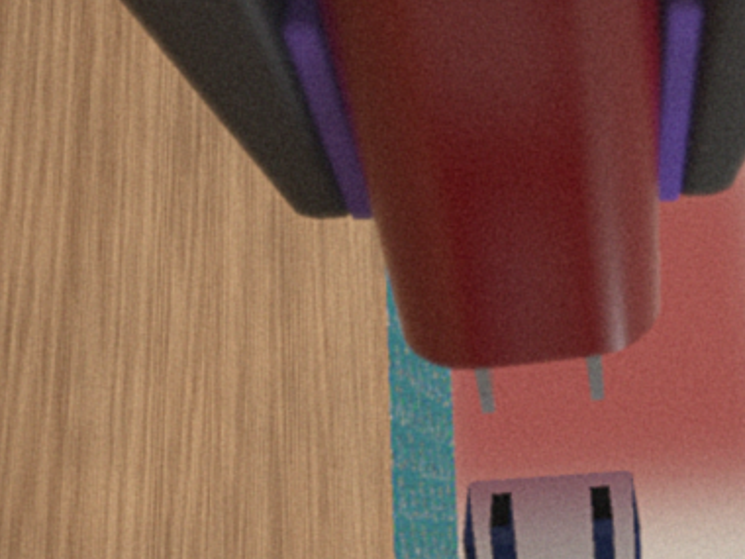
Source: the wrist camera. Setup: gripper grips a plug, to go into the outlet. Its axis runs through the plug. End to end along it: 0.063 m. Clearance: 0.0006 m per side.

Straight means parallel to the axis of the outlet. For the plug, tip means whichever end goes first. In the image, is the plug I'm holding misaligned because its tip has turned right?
Yes

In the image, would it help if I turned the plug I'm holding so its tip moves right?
No

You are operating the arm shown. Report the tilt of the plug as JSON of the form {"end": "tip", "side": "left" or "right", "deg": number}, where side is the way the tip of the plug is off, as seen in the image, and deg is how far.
{"end": "tip", "side": "right", "deg": 2}

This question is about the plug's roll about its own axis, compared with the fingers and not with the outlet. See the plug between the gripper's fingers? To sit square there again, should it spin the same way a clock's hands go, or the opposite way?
It should spin the same way as a clock's hands, by 3°.

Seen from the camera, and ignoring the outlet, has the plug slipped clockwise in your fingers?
No

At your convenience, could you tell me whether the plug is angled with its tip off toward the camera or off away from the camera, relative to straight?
Away

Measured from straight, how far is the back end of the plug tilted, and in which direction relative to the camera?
18°, toward the camera

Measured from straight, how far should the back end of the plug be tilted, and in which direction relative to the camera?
18°, away from the camera
